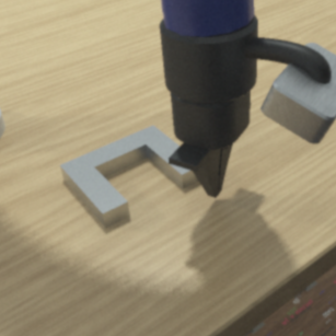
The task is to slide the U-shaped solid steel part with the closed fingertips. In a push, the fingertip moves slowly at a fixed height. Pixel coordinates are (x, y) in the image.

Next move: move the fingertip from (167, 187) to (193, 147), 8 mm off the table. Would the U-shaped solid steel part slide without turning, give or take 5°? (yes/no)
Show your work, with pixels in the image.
In the image, it goes mostly up.
The center of mass is at (127, 167).
The push's line passes right of the center of mass.
Pushing up, right of the center of mass, turns it counterclockwise.
Answer: no
